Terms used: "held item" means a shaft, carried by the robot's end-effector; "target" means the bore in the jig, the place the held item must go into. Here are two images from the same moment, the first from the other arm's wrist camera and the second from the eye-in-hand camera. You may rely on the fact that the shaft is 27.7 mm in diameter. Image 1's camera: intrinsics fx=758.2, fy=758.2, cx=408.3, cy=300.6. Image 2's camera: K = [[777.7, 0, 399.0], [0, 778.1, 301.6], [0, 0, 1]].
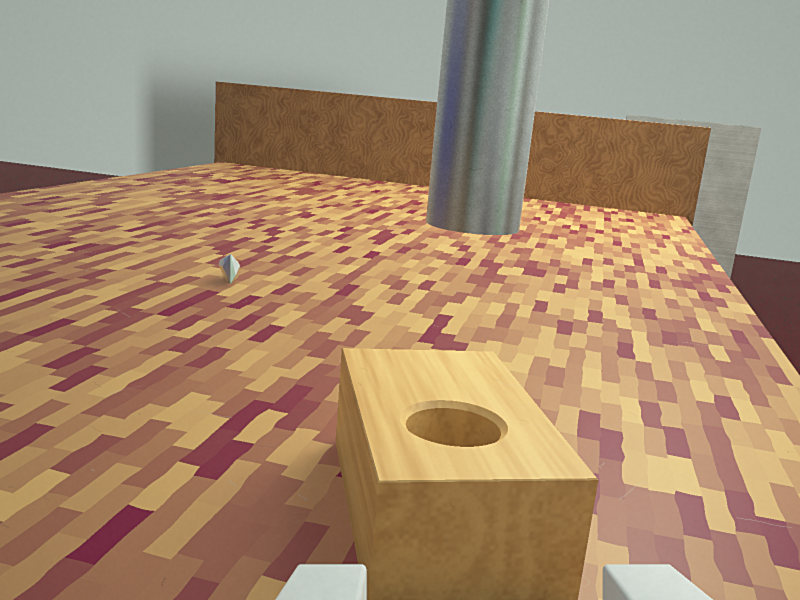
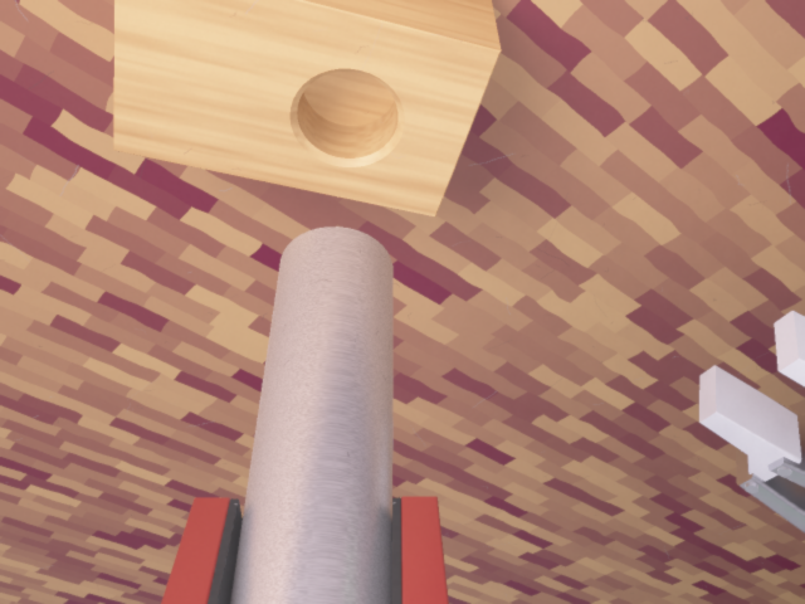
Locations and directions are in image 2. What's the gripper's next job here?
Move the shaft 1.2 mm nearer to the camera. Then slide it straight in.
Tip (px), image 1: [472, 225]
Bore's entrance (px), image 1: [453, 421]
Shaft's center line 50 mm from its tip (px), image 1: [492, 48]
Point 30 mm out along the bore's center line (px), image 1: [463, 332]
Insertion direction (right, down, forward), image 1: [-0.09, 0.96, 0.27]
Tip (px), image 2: [336, 269]
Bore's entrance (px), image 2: [347, 120]
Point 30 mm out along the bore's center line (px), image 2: [343, 181]
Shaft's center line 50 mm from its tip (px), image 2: [324, 441]
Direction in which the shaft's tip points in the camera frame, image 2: [-0.01, -0.72, 0.69]
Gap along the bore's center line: 63.5 mm
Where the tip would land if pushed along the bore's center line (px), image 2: [347, 124]
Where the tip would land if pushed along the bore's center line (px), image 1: [450, 422]
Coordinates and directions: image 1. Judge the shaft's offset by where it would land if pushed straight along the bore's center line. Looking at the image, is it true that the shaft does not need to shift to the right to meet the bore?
No
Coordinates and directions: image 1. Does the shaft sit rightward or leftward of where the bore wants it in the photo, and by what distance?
Leftward, 1.1 mm
